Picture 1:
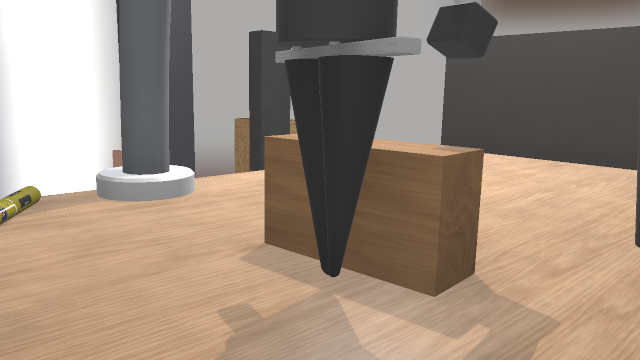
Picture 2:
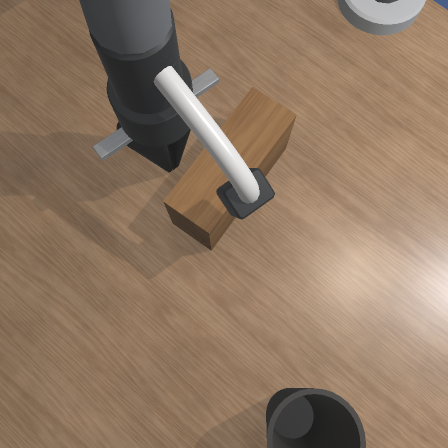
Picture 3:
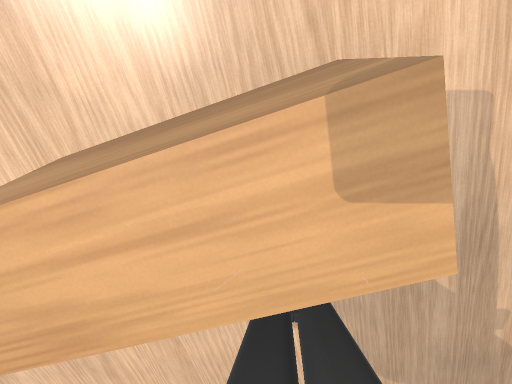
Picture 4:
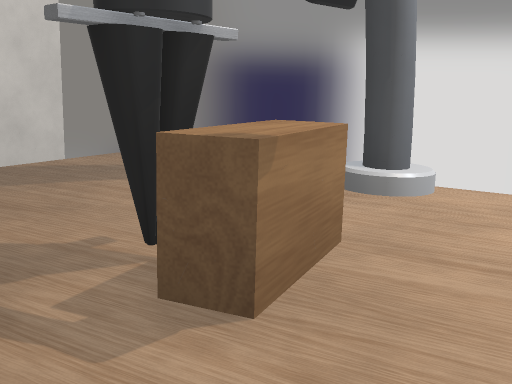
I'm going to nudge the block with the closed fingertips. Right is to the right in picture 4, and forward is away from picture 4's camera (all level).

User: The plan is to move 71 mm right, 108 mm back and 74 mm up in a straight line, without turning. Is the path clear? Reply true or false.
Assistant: false
